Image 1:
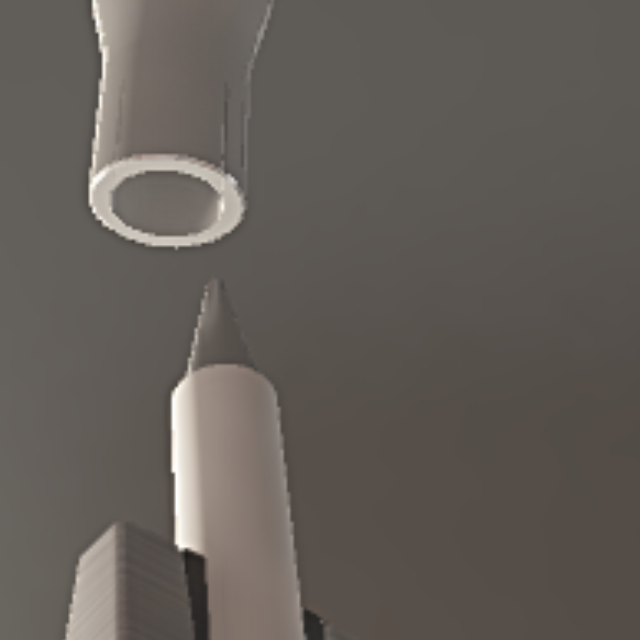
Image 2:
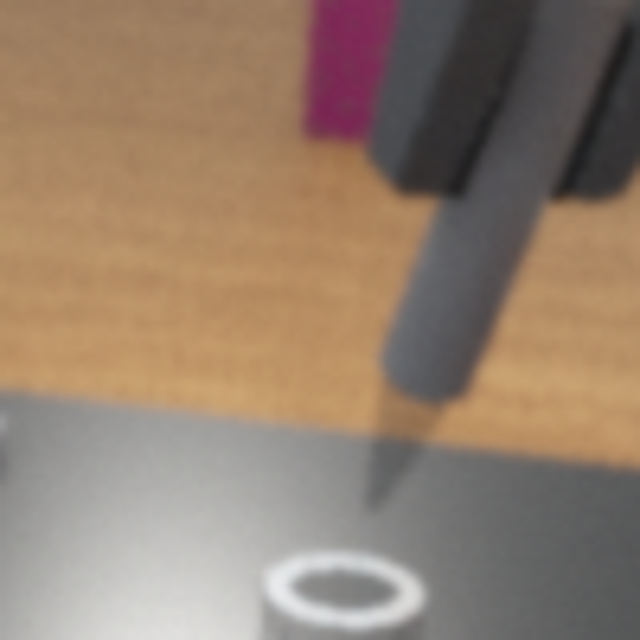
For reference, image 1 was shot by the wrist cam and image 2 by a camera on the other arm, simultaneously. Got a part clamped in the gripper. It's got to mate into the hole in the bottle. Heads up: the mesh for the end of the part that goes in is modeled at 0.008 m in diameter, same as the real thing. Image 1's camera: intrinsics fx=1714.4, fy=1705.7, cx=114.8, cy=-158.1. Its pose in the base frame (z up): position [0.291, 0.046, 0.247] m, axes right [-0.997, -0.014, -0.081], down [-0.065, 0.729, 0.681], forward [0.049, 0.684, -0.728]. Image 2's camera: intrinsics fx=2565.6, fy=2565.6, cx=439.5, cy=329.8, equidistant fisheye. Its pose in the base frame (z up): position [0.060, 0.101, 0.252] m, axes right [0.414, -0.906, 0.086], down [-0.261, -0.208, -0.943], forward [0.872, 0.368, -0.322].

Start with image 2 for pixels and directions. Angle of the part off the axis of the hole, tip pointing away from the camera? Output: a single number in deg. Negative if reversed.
11
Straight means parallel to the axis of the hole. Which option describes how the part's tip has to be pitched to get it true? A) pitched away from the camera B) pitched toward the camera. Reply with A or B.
B
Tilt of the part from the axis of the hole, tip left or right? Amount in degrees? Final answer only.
Left, 14°
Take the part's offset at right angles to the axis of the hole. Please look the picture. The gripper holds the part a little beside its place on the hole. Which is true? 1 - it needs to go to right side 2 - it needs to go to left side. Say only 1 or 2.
2
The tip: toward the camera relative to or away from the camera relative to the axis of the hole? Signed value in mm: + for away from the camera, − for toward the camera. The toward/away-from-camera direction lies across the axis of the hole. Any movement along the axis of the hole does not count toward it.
-7.2
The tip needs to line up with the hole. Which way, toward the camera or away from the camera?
Away
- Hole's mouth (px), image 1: (166, 204)
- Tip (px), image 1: (215, 283)
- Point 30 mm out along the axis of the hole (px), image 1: (149, 453)
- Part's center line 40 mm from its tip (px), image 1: (239, 597)
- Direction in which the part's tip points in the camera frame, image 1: [0.00, -0.43, 0.90]
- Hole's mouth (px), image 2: (344, 589)
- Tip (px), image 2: (370, 508)
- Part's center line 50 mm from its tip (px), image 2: (532, 100)
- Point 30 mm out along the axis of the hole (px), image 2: (365, 331)
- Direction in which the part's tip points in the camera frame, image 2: [-0.32, 0.82, 0.48]
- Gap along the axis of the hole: 12.9 mm
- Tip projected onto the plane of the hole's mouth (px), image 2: (361, 618)
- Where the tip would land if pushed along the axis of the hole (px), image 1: (219, 182)
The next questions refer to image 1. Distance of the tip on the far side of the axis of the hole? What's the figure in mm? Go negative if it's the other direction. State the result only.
-4.8
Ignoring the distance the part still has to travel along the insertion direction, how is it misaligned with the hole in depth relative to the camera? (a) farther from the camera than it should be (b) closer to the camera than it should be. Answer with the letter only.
b
